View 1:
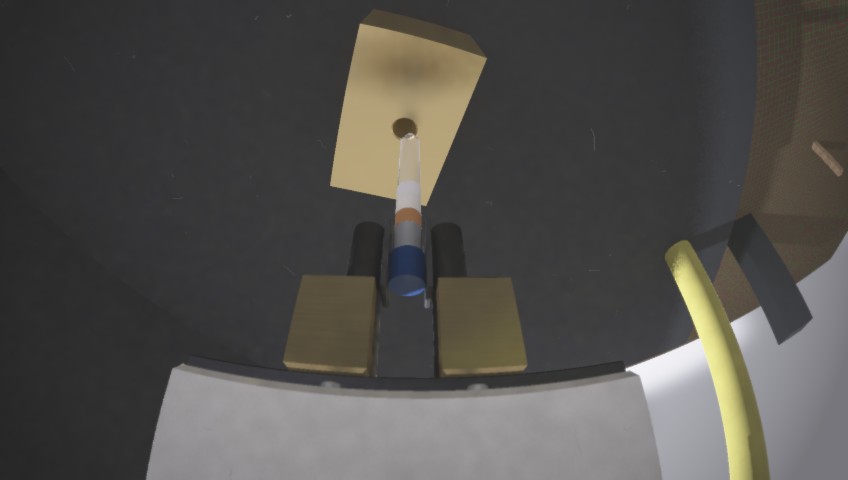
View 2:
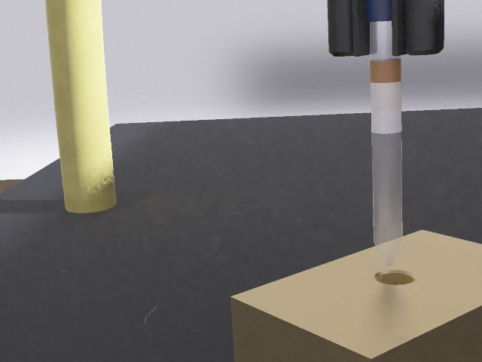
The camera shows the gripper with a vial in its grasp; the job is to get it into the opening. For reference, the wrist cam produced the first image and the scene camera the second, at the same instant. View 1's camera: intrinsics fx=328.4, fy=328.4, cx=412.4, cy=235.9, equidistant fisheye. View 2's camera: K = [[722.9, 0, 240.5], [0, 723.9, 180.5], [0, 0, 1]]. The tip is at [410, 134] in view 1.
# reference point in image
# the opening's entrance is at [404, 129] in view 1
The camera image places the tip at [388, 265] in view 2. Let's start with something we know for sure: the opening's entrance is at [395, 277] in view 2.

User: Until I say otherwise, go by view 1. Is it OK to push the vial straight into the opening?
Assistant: No. Shift the vial 3.4 mm to the left and 1.4 mm nearer to the camera. Then guide it straight in.
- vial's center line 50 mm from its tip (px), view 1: [408, 190]
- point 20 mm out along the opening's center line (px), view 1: [403, 147]
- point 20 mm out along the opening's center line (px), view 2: [394, 224]
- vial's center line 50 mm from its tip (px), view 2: [386, 129]
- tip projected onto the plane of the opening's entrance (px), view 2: [388, 274]
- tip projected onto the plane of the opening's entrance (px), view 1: [410, 131]
